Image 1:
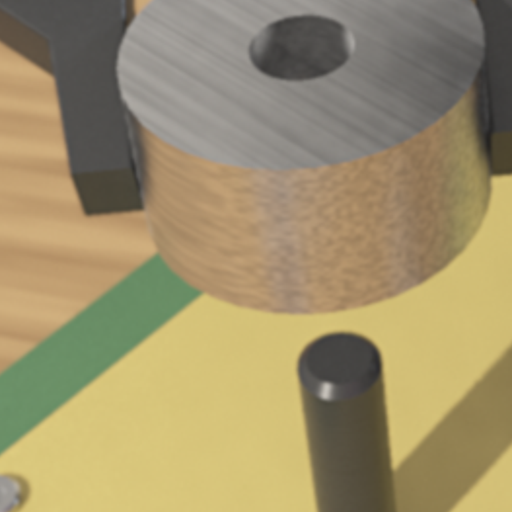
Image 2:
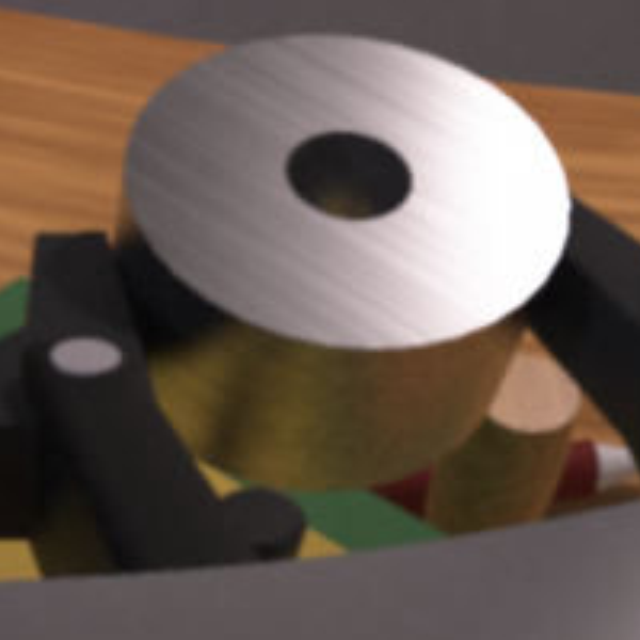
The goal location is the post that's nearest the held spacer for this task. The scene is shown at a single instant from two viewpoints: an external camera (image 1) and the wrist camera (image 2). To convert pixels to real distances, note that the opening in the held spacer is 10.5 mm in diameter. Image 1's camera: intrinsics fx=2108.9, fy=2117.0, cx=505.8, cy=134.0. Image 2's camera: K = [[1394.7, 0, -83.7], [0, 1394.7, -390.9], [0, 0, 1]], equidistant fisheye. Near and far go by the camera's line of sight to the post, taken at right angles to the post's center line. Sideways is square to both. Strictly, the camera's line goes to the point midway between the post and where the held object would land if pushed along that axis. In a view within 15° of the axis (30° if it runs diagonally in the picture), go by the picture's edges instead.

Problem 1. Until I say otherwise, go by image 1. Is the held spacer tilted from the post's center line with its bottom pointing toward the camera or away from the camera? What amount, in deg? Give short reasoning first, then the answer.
Bottom at (319, 192)
10 mm back along its center line: (310, 119)
If it were straight, that would be at (311, 125)
The difference has a component of 6.8 px away from the camera
At about 7.06 px/mm, that's 6.8 / 7.06 = 1.0 mm
Its back end leans asin(1.0 / 10) = 6° that way, so its bottom points toward the camera
Final answer: toward, 6°
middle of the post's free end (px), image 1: (338, 358)
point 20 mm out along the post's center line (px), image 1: (325, 243)
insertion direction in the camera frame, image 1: [0.01, 0.69, 0.72]
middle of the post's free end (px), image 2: (259, 515)
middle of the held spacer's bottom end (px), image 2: (306, 327)
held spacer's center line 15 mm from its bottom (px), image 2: (339, 211)
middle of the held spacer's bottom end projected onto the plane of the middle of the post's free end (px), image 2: (260, 515)
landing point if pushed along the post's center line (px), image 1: (338, 358)
